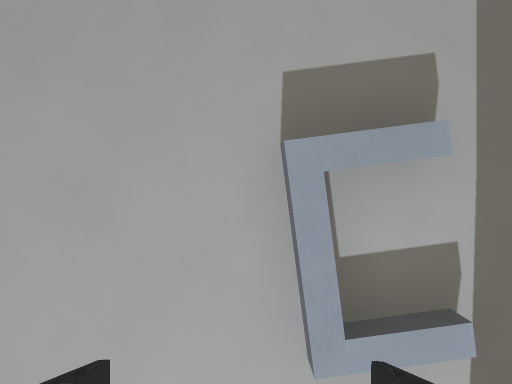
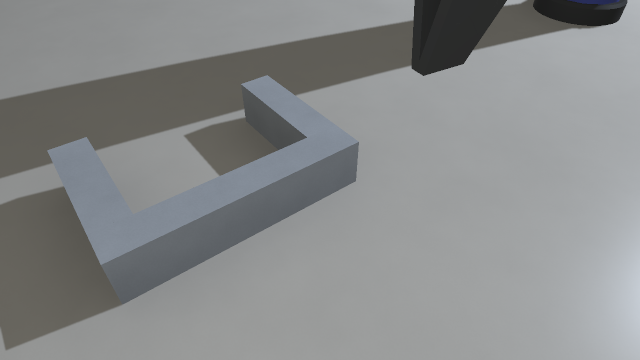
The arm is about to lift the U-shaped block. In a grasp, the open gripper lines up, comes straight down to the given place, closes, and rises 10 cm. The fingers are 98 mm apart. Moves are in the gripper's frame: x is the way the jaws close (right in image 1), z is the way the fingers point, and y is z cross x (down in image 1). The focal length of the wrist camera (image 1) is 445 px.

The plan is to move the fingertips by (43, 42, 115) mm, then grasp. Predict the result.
A finger hits the U-shaped block on the way in.

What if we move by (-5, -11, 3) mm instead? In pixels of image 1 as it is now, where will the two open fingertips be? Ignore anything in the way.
(98, 343) and (355, 345)

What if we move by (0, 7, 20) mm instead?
(124, 373) and (357, 374)

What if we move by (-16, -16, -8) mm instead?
(58, 341) and (334, 342)
